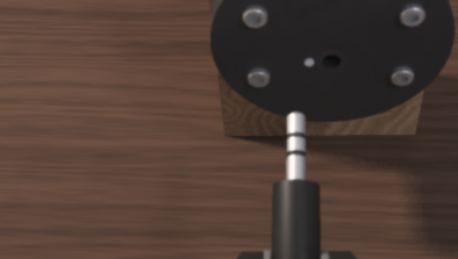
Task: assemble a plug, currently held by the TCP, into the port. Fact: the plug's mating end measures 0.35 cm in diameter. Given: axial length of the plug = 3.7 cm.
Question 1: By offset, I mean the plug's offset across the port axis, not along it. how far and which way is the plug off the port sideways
8 mm left

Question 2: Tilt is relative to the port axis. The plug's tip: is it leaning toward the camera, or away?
toward

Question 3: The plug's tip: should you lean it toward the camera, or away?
away

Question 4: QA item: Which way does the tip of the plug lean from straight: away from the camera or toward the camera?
The tip leans 16.8° toward the camera.

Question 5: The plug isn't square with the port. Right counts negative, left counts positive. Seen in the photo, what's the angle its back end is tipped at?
1.9°

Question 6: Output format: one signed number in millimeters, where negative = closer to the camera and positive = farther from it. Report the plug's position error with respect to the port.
-6

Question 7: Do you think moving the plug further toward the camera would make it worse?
Yes

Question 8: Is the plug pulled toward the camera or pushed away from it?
pulled
